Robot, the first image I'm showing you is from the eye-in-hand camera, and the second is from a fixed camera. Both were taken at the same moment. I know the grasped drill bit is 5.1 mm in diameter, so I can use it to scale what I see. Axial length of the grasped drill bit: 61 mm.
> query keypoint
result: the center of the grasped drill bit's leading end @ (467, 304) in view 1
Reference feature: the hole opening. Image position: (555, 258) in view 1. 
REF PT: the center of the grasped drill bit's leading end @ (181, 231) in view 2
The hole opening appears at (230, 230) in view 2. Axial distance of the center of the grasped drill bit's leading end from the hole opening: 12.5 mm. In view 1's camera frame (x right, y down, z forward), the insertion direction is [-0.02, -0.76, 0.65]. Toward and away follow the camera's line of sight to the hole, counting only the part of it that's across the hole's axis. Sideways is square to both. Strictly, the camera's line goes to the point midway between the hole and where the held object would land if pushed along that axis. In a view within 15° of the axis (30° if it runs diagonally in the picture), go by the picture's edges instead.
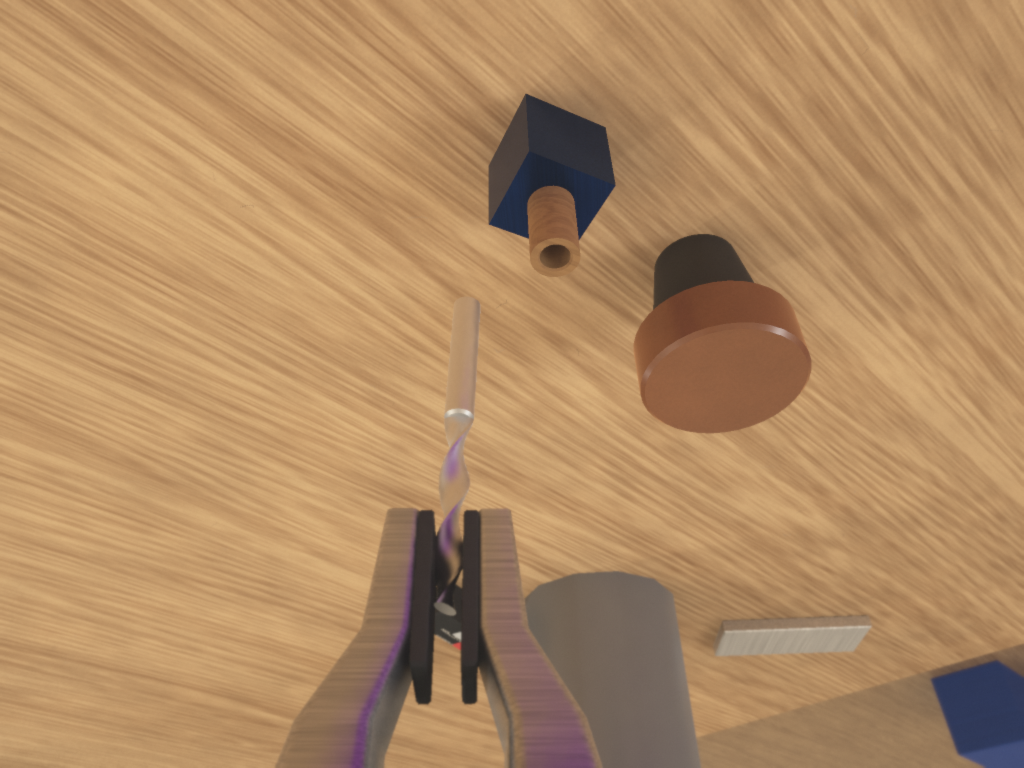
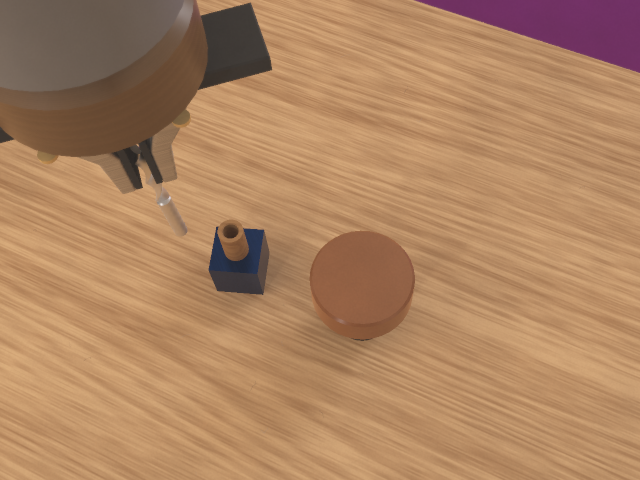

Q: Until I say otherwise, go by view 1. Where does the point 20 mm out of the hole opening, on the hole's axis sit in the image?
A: (561, 329)

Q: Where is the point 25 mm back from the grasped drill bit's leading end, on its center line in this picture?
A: (459, 409)

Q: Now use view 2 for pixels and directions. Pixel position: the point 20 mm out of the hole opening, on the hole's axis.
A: (222, 206)

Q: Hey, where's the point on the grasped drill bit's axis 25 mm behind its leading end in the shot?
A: (164, 201)

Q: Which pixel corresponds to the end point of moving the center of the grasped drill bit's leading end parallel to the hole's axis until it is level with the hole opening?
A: (187, 245)

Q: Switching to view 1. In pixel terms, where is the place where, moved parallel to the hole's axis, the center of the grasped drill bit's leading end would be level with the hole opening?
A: (468, 260)

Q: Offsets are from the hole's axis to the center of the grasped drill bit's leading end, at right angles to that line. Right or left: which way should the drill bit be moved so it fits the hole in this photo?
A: right

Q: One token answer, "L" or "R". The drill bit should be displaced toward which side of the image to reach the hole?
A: R

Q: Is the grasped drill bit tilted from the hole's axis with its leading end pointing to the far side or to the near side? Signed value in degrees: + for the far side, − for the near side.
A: -2

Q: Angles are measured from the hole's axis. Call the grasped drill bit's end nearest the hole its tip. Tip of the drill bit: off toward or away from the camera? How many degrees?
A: Toward, 2°

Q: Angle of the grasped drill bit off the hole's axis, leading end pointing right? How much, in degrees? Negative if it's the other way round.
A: 2

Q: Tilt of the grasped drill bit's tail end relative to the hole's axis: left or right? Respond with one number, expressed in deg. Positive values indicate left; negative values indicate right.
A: 2
